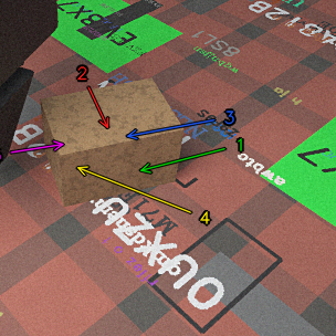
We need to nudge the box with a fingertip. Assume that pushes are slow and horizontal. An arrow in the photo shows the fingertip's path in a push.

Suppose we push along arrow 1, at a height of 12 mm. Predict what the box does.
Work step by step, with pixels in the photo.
The push goes from (224, 148) to (141, 170).
In the photo, it goes mostly left.
The center of mass is at (108, 141). Projected to the push's height, it's at (108, 150).
The push's line passes below the center of mass.
Pushing left, below the center of mass, turns it clockwise.
Answer: It slides, and turns clockwise by about 35° (seen from above).
